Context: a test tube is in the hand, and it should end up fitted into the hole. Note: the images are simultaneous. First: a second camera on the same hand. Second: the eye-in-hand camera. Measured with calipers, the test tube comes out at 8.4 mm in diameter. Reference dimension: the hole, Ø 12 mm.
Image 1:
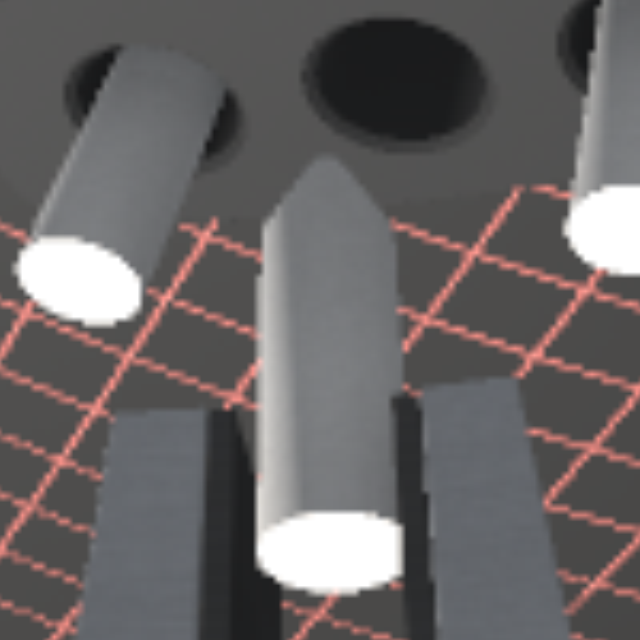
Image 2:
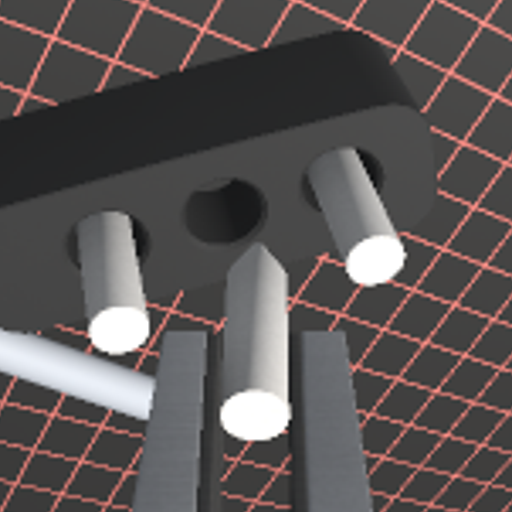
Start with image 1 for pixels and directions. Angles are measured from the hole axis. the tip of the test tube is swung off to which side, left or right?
left
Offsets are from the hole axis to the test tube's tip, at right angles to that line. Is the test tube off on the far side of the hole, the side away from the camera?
Yes
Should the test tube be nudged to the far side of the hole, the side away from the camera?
No
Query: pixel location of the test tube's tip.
(326, 166)
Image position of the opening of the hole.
(398, 87)
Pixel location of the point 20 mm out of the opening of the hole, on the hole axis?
(344, 274)
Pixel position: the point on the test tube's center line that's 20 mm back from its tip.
(331, 372)
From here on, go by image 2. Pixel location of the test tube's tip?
(257, 248)
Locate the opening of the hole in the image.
(224, 215)
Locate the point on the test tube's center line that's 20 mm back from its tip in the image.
(255, 337)
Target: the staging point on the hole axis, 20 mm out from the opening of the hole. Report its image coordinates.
(249, 298)
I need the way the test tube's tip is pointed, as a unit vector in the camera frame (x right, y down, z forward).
[-0.02, -0.65, 0.76]
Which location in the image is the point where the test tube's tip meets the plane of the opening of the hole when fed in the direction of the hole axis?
(245, 213)
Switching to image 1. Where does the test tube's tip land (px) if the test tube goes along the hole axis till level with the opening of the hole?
(351, 86)
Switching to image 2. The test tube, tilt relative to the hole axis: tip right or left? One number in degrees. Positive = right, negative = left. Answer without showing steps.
+10.9
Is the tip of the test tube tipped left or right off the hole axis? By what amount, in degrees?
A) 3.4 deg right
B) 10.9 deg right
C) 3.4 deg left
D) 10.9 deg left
B
